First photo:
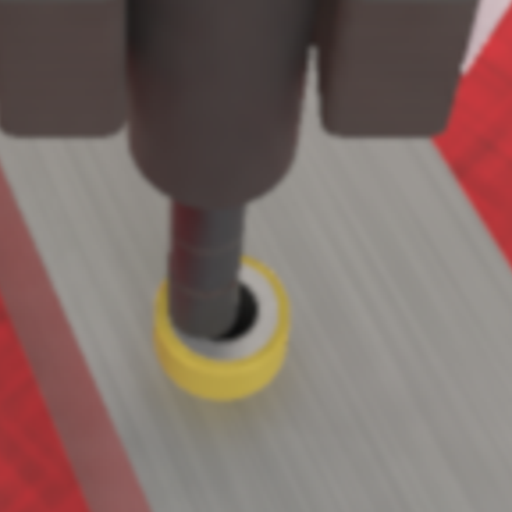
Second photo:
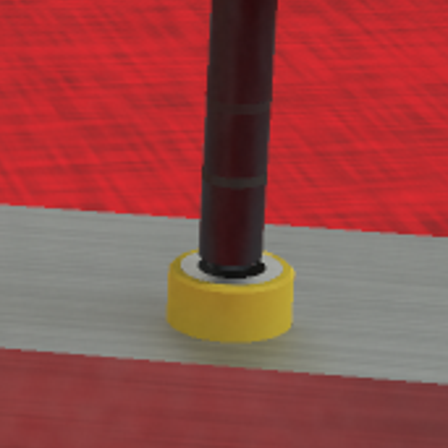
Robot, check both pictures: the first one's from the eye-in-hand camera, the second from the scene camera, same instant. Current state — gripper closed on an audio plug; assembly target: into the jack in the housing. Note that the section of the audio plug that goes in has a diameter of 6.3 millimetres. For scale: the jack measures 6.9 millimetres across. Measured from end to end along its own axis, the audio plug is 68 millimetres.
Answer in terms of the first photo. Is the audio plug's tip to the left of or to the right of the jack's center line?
Left
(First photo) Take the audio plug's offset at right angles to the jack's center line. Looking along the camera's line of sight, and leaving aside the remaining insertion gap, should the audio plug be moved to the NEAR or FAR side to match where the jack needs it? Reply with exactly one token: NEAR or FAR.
FAR
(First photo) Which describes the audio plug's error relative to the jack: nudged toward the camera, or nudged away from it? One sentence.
It's nudged toward the camera.
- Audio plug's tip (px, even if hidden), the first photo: (201, 311)
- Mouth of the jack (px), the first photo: (222, 309)
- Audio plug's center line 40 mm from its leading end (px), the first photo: (217, 59)
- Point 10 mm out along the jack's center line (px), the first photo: (226, 256)
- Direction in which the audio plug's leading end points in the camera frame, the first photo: [0.00, 0.62, 0.79]
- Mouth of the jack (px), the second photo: (231, 266)
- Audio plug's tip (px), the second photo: (229, 263)
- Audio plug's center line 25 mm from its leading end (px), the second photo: (243, 19)
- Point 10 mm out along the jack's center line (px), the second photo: (236, 172)
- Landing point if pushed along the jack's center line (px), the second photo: (229, 274)
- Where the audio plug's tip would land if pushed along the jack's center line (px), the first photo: (200, 317)
